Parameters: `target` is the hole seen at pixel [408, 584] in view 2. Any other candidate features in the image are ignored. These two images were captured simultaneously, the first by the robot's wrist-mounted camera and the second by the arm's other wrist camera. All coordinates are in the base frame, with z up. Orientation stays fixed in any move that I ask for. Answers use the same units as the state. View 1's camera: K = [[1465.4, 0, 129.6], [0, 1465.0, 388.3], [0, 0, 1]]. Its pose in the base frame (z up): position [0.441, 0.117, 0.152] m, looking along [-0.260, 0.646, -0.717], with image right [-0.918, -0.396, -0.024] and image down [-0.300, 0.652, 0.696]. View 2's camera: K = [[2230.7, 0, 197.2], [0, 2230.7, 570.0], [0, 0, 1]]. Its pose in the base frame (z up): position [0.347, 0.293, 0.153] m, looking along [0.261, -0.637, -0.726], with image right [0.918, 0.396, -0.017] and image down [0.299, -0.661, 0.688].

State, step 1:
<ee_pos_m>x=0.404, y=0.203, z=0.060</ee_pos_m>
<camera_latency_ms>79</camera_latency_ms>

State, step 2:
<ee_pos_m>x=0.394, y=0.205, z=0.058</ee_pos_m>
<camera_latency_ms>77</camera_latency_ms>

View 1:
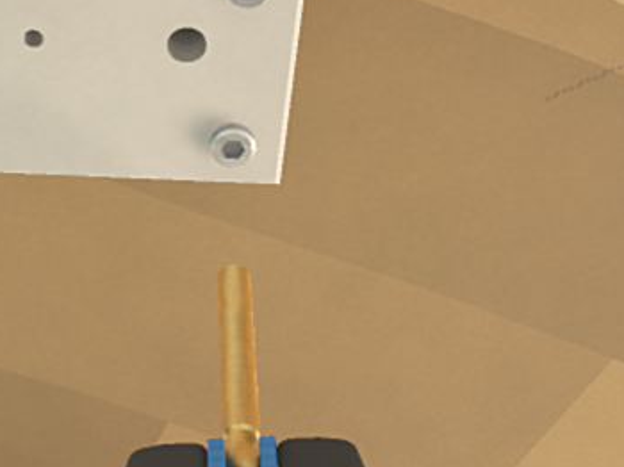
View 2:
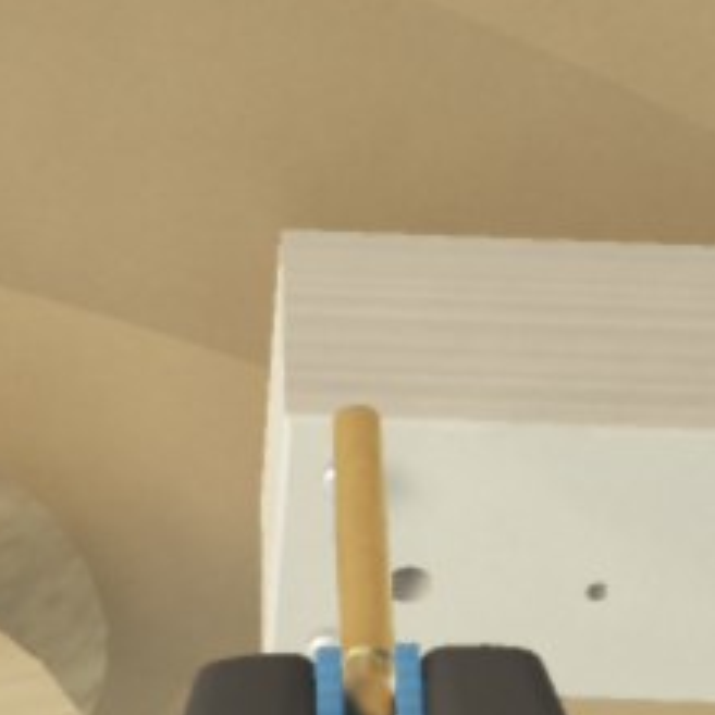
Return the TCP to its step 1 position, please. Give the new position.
x=0.404, y=0.203, z=0.060

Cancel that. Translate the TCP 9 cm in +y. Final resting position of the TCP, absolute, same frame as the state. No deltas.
x=0.394, y=0.295, z=0.058

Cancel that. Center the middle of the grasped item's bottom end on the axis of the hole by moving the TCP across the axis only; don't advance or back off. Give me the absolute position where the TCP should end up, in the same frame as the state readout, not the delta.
x=0.408, y=0.186, z=0.058
